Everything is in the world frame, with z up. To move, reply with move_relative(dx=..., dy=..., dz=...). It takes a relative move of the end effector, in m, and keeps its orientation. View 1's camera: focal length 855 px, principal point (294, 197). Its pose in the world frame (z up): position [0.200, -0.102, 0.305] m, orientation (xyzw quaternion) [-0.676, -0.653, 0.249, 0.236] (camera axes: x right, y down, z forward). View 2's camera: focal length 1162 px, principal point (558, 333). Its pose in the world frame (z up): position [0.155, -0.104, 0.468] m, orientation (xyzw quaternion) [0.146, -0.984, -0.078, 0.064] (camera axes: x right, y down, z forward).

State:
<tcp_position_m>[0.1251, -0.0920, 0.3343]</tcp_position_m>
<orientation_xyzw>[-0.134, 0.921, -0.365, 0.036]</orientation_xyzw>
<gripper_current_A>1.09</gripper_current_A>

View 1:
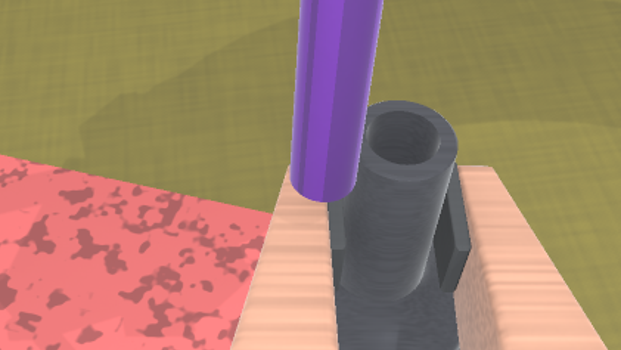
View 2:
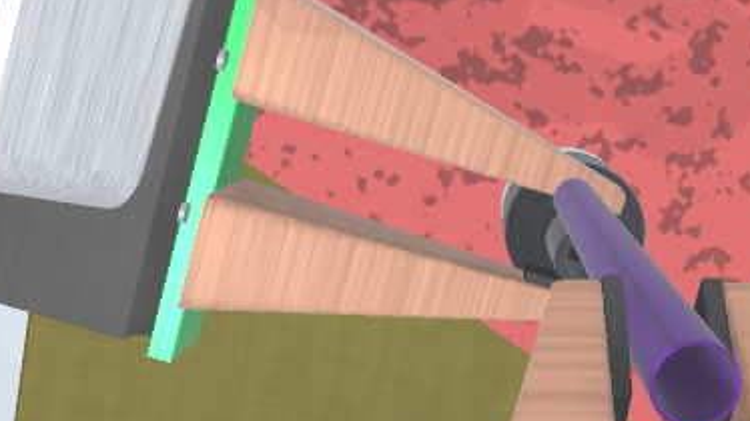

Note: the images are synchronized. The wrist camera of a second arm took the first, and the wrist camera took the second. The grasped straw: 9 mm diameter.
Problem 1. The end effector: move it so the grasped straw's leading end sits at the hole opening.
move_relative(dx=-0.0076, dy=0.0118, dz=-0.0009)
